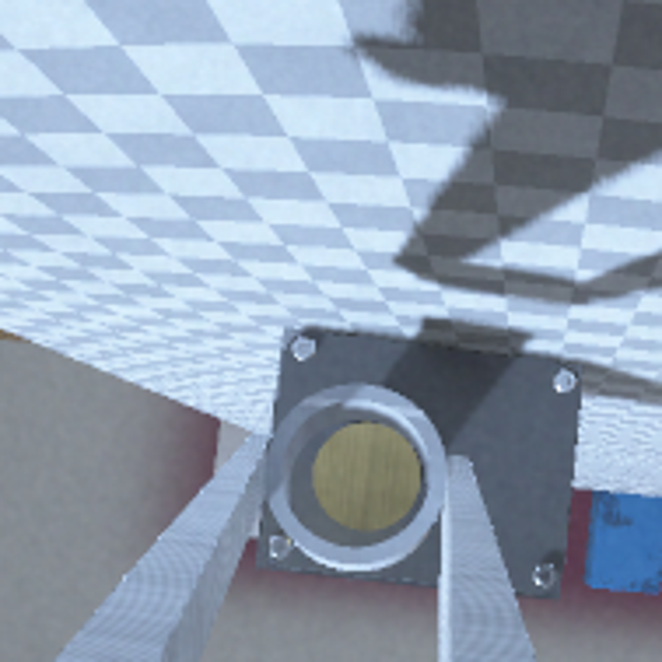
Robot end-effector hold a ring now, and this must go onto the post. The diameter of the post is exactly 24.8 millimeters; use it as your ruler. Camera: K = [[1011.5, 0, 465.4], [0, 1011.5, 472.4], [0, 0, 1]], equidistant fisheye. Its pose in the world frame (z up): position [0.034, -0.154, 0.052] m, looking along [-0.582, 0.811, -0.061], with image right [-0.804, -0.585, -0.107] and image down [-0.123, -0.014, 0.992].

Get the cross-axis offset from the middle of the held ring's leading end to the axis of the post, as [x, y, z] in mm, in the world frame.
[-1.9, -1.0, -3.9]
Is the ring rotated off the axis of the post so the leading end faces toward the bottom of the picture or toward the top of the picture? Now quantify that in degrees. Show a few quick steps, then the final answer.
Leading end at (357, 486)
10 mm back along its center line: (356, 478)
If it were straight, that would be at (358, 485)
The difference has a component of 6.7 px toward the top of the picture
At about 5.52 px/mm, that's 6.7 / 5.52 = 1.2 mm
Its rear end leans asin(1.2 / 10) = 7° that way, so its leading end points toward the bottom of the picture
=> Down, 7 deg
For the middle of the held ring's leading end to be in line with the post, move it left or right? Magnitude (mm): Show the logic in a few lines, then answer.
Leading end at (357, 486), post at (366, 476)
Gap along the axis ≈ 38.4 mm
Pushed straight on, it lands at (355, 492)
Its miss has a component of 11.2 px left
Scale that way ≈ 4.36 px/mm
Offset = 11.2 / 4.36 = 2.6 mm
=> Right, 2.6 mm
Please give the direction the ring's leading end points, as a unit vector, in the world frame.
[-0.53, 0.84, 0.12]
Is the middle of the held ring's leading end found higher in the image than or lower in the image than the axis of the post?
Lower
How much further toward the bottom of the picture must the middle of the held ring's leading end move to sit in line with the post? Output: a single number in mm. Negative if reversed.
-3.7
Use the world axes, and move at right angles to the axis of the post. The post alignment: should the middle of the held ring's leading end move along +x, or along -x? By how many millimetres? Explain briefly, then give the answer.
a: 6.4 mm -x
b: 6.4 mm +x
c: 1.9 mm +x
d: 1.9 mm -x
Move right ≈ 2.6 mm, along [-0.87, -0.48, -0.11]
Move toward the bottom of the picture ≈ -3.7 mm, along [-0.09, -0.05, 0.99]
x: 2.6 × -0.87 + -3.7 × -0.09 = -1.9 mm
=> d
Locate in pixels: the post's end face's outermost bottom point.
(366, 530)
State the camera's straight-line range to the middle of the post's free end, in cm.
23.2 cm
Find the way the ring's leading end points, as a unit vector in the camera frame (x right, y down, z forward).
[-0.08, 0.17, 0.98]
